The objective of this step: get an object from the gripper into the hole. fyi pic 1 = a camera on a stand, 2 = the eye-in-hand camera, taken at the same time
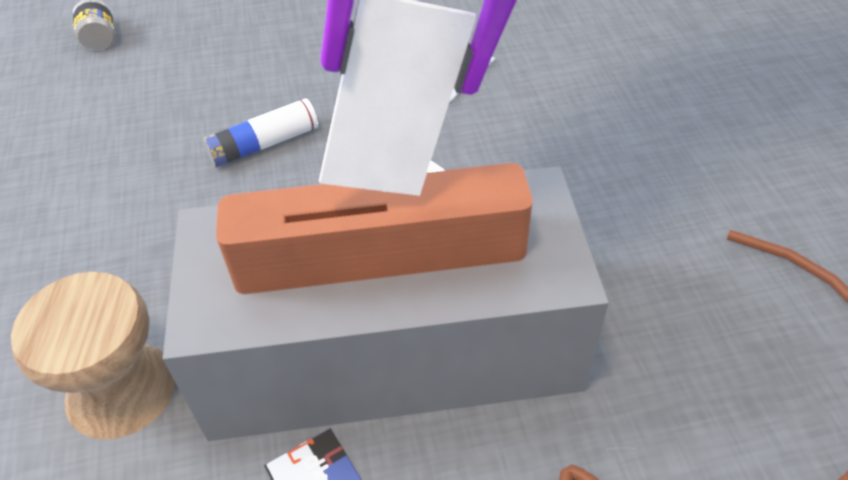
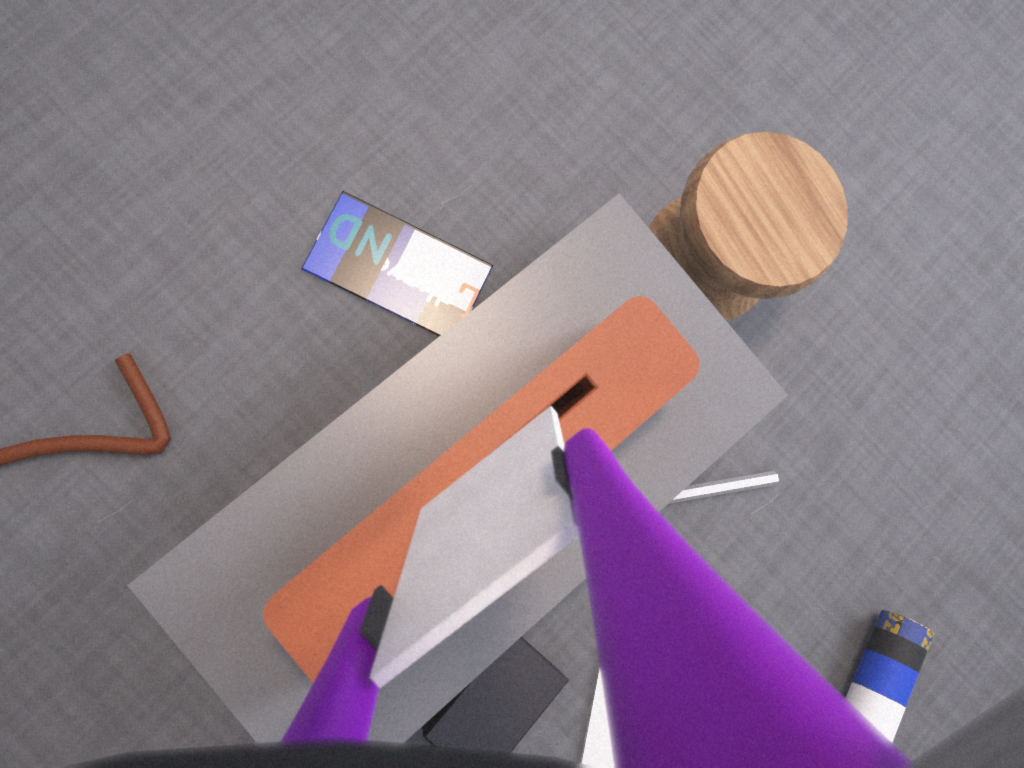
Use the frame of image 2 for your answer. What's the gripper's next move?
Swing the object's tail end 7° to the right and 19° toward the top of the picture, pivoting on its tip. Move the object 12 mm to the right and 7 mm toward the top of the picture. Then guide it straight in.
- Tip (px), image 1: (370, 188)
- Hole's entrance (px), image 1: (336, 212)
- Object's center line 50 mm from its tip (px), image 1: (403, 63)
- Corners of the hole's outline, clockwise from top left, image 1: (284, 215), (386, 203), (387, 210), (284, 222)
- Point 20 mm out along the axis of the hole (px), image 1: (329, 174)
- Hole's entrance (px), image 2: (531, 431)
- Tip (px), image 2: (488, 461)
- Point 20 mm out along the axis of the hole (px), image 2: (546, 425)
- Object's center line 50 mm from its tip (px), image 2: (479, 549)
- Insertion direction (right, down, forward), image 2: [-0.14, 0.13, 0.98]
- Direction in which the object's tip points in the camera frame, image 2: [0.00, -0.20, 0.98]
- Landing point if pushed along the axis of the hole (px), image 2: (482, 463)
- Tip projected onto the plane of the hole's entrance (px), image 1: (373, 211)
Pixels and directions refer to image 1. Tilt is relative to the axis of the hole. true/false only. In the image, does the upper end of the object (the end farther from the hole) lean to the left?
false
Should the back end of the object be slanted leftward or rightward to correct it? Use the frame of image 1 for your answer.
It should be slanted leftward.
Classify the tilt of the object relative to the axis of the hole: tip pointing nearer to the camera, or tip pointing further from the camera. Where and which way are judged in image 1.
Nearer
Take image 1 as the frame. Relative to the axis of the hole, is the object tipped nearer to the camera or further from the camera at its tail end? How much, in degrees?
Further, 9°
